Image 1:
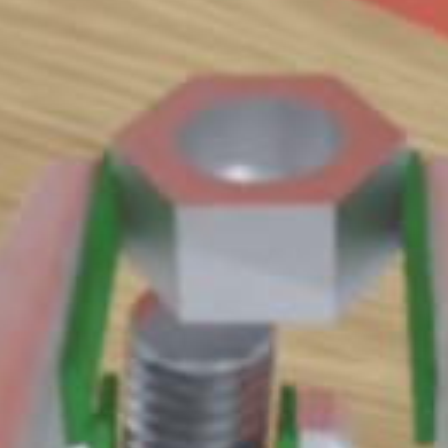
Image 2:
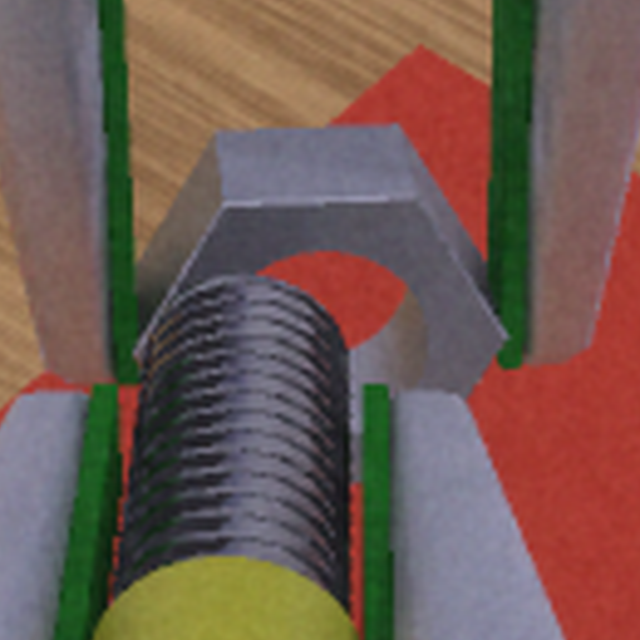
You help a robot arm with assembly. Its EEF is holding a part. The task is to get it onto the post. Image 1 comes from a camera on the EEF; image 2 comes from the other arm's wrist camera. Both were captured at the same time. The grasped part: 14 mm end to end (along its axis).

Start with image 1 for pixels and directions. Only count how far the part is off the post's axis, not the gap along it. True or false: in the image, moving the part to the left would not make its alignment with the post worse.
True
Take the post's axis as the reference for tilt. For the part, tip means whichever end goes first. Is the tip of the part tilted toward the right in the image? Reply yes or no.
yes
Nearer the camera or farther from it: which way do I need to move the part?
Nearer the camera.
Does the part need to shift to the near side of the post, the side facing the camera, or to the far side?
near
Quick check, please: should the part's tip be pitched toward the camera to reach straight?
No
